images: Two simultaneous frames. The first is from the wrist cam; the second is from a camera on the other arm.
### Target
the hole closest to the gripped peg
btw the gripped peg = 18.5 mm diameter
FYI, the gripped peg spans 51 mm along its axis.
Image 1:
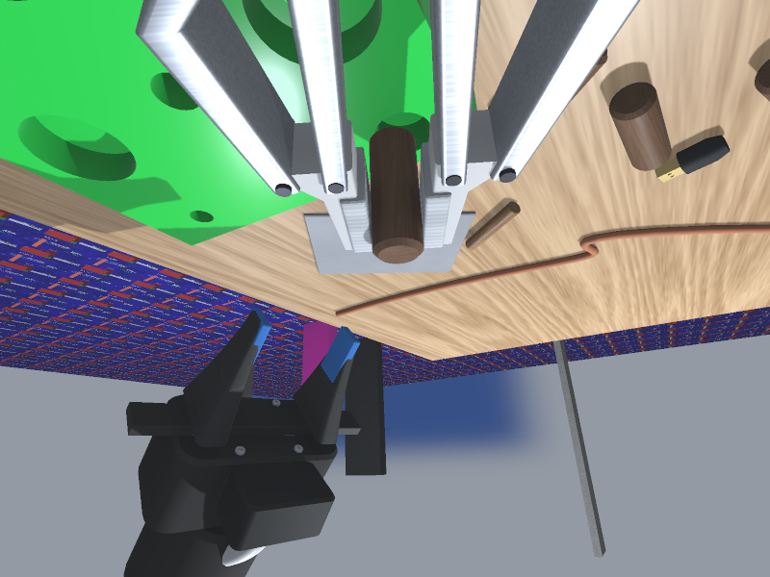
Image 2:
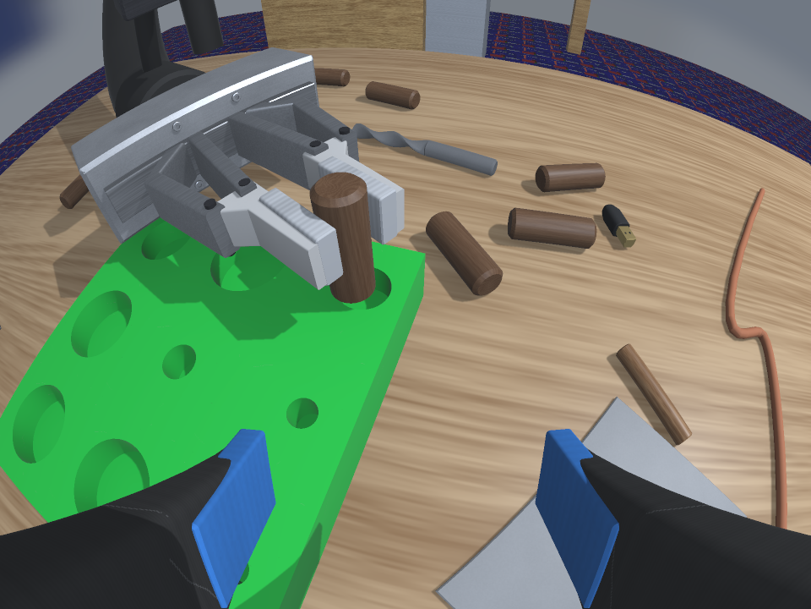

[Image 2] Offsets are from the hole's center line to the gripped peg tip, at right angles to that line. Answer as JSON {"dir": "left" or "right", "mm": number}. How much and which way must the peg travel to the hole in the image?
{"dir": "right", "mm": 4.3}
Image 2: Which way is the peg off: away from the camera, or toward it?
toward
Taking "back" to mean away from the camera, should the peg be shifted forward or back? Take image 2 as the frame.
back
